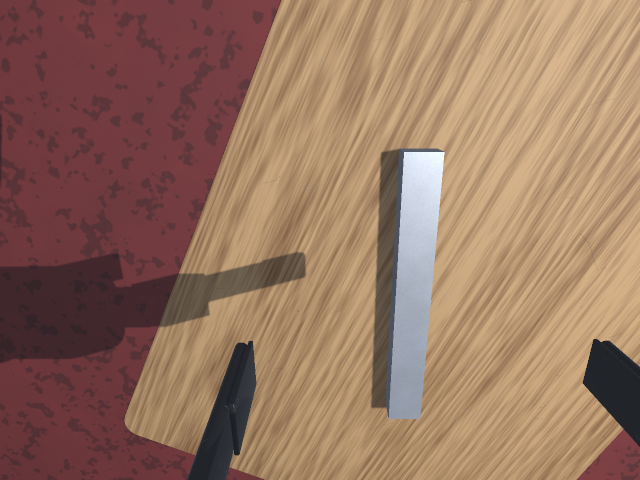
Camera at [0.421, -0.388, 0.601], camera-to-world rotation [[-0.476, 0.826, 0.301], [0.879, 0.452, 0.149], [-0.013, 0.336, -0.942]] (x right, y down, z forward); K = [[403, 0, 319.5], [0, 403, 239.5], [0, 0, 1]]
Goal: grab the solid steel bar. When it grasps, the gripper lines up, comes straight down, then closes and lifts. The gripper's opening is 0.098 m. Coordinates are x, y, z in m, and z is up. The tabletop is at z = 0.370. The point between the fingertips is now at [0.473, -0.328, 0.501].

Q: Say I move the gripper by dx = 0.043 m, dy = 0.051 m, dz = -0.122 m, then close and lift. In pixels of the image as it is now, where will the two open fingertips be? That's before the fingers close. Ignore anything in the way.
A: [330, 324] and [485, 323]

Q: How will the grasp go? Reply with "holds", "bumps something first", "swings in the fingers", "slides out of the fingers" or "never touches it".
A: holds

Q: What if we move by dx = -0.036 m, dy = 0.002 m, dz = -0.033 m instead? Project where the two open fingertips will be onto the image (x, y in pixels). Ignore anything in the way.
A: [320, 231] and [605, 228]

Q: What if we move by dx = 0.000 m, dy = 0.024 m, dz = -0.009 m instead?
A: [324, 374] and [627, 373]

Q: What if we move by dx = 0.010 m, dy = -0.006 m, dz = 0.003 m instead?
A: [220, 384] and [553, 383]

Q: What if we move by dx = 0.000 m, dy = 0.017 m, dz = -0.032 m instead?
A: [309, 328] and [570, 326]
